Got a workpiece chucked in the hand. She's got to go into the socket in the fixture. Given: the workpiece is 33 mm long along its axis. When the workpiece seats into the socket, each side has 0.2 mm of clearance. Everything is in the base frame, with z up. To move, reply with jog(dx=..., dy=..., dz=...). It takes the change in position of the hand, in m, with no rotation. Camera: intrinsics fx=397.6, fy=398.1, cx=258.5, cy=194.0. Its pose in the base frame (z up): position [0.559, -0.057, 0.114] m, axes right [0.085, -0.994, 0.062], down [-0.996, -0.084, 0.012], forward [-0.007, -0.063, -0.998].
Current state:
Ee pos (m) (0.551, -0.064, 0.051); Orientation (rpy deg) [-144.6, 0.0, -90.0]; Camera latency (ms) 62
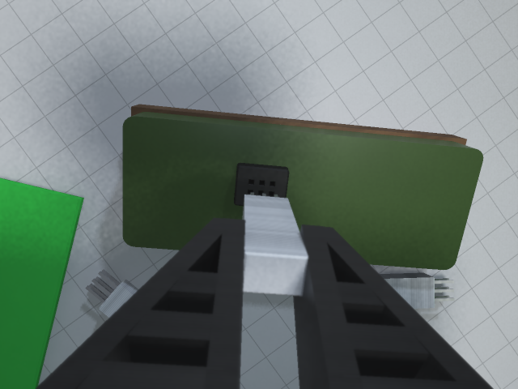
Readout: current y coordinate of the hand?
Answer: -0.064
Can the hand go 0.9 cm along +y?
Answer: jog(dx=0.000, dy=0.009, dz=0.000)
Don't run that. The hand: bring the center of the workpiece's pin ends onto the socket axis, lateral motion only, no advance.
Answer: jog(dx=0.000, dy=0.000, dz=0.000)
